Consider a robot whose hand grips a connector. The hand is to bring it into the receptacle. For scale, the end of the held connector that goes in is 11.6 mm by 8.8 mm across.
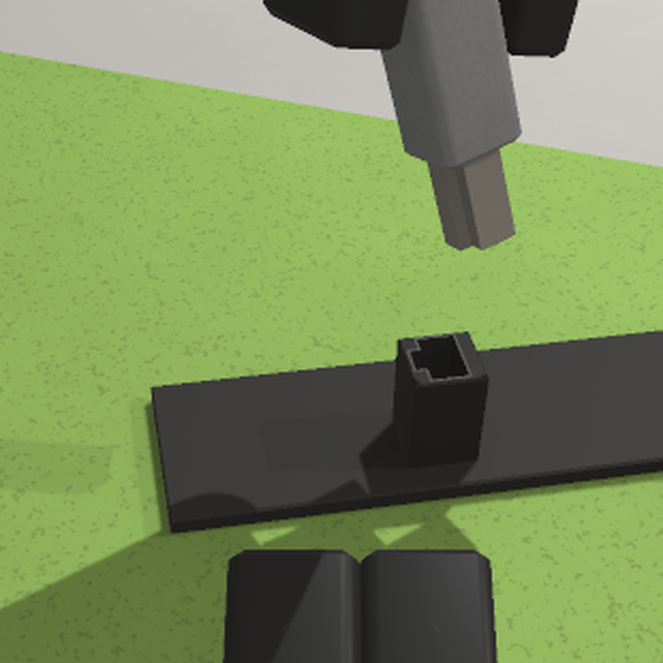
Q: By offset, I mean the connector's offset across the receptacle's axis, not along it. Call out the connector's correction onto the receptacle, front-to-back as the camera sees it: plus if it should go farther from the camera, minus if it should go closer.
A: +1.7 mm

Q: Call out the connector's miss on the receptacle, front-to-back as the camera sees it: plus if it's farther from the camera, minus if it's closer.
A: -1.7 mm

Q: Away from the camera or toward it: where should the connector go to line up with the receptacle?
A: Away from it

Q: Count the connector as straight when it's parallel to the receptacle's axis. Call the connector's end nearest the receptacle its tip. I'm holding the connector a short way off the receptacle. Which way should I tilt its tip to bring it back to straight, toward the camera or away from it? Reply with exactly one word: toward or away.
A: away

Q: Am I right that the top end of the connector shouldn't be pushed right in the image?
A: No

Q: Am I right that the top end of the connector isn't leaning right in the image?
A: Yes

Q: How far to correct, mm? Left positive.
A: 4.4 mm

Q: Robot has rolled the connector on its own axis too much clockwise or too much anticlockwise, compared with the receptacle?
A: anticlockwise

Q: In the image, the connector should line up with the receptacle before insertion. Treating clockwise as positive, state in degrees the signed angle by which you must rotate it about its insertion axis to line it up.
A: +15°
